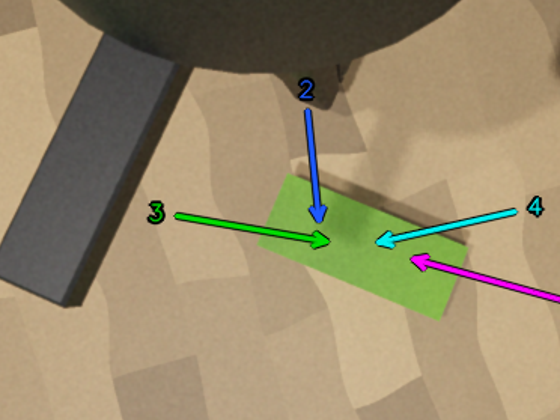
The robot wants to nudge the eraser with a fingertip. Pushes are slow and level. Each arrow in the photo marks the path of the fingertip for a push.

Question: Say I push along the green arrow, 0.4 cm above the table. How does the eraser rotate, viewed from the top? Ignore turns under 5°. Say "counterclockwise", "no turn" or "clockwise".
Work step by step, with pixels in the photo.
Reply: The push goes from (176, 215) to (326, 241).
In the photo, it goes mostly right.
The center of mass is at (362, 247).
The push's line passes through the center of mass.
Pushing right, through the center of mass, slides it with almost no turn.
Answer: no turn
